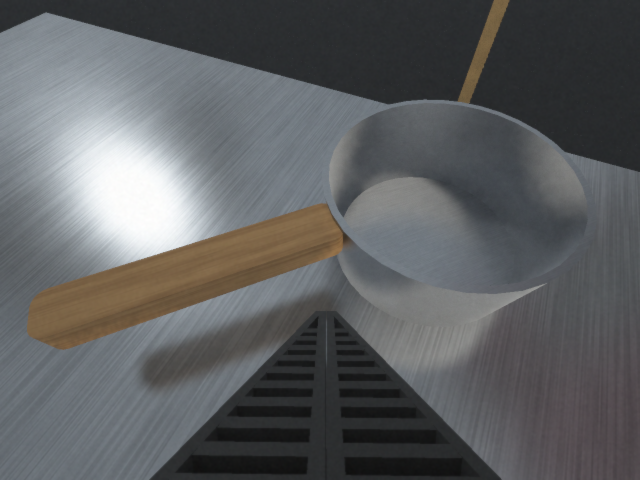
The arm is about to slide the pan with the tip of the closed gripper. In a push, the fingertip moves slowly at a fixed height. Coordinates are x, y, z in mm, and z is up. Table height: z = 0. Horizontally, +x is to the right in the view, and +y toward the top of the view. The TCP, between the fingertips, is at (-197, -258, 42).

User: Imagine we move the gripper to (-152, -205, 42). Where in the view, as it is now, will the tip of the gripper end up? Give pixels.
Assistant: (416, 222)

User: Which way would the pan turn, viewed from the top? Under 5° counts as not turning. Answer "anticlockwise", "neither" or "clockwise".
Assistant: neither

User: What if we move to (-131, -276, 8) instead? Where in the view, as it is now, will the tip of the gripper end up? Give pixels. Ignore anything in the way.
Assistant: (470, 389)

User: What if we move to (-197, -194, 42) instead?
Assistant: (324, 206)
